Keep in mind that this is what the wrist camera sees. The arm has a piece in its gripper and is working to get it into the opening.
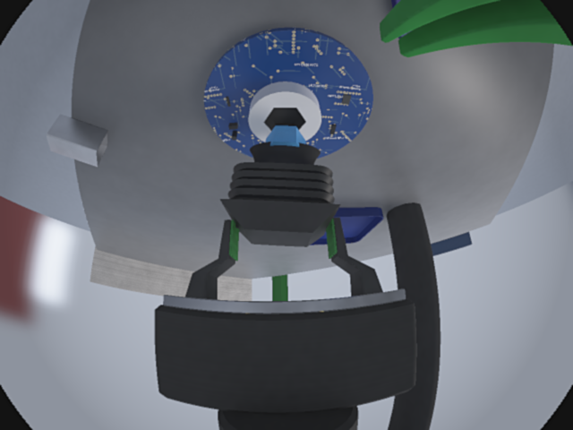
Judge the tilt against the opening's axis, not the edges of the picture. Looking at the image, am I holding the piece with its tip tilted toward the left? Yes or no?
No
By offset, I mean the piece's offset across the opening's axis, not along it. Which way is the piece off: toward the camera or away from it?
Away from the camera, 6.2 mm.
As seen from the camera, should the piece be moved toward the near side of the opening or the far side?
near
